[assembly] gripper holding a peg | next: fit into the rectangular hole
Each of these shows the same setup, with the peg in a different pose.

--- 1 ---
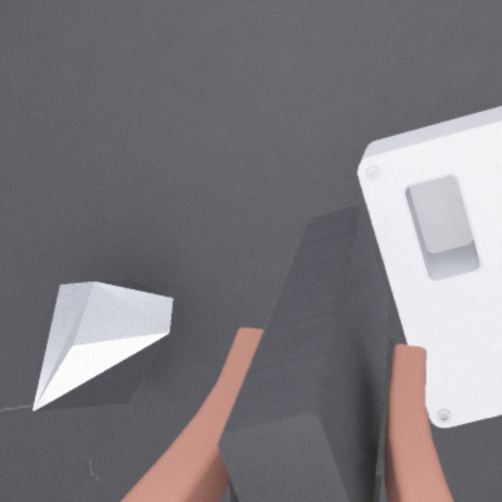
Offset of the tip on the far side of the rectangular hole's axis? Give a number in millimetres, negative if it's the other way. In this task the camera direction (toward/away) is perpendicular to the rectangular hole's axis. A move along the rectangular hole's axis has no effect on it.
8.6
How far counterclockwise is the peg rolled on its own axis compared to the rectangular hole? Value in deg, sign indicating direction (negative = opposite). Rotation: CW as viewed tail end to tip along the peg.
1
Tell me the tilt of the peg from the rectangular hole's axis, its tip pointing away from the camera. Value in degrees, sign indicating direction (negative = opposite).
-4
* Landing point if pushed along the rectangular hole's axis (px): [352, 245]

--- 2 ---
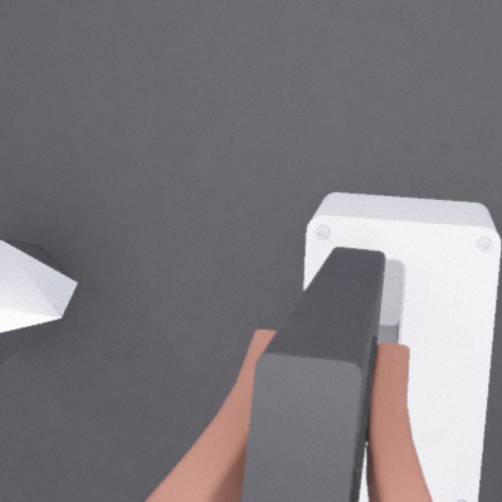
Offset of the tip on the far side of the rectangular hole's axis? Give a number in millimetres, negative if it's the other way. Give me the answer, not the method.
-3.6
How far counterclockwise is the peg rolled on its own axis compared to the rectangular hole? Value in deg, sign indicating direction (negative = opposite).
-2
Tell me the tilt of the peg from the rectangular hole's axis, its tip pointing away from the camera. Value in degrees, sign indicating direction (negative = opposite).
7
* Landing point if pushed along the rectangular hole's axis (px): [354, 297]

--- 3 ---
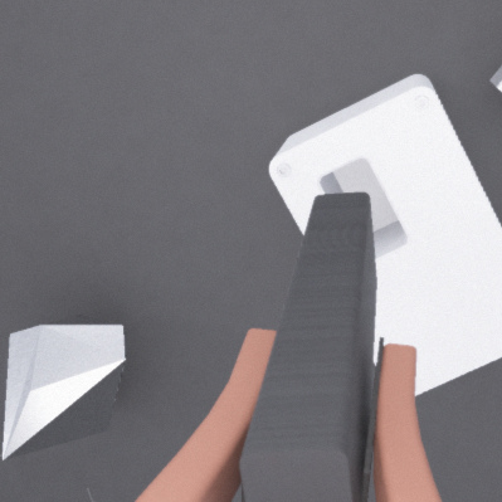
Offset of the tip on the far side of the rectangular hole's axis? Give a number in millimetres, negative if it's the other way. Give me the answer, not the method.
4.7
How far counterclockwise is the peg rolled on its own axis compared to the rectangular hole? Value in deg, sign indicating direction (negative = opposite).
-23
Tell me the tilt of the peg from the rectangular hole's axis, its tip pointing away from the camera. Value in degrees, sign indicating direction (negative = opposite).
-6
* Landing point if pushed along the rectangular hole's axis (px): [349, 222]

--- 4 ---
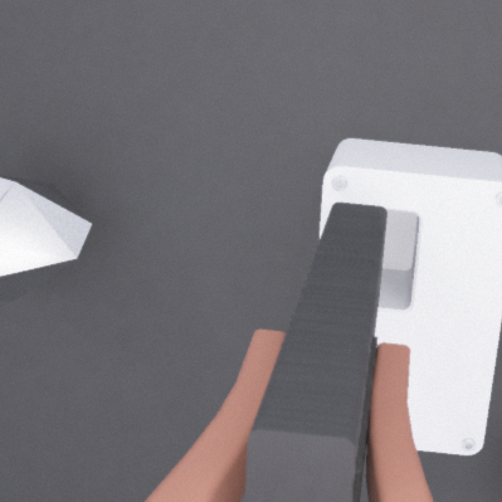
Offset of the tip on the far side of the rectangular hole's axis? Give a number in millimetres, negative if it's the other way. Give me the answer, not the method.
-3.3
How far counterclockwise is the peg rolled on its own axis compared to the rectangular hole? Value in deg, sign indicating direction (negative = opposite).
0
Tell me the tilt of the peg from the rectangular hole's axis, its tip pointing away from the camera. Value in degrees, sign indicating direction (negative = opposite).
0
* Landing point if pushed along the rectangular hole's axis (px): [357, 247]
